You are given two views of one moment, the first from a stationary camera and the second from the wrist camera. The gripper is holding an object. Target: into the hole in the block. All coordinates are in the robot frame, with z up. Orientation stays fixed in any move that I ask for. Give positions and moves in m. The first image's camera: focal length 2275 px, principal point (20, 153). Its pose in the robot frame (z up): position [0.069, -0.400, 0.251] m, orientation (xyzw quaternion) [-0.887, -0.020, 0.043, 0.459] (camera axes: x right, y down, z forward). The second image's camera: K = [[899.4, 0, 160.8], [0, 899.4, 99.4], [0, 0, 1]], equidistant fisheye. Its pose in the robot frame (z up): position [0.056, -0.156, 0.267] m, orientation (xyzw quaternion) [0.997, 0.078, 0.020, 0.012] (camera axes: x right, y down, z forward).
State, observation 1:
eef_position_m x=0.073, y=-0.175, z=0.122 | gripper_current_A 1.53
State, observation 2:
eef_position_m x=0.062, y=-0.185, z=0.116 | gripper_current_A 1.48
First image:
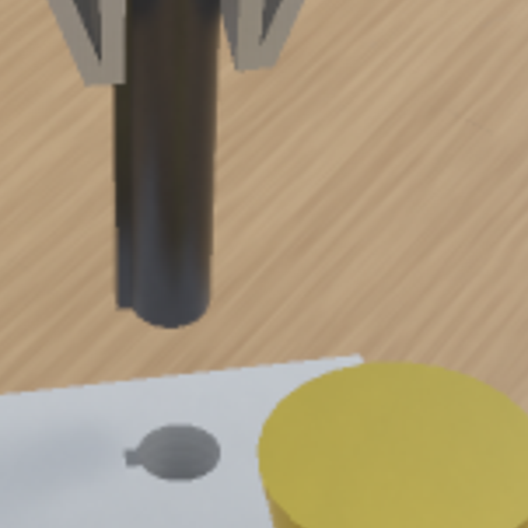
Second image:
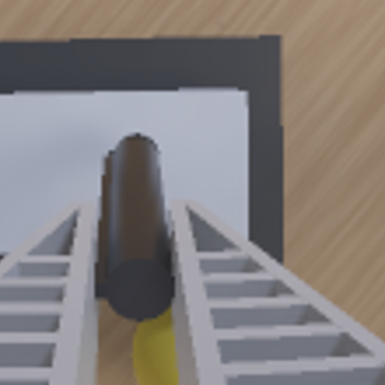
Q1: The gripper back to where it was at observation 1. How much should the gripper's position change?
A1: x=0.011, y=0.010, z=0.006
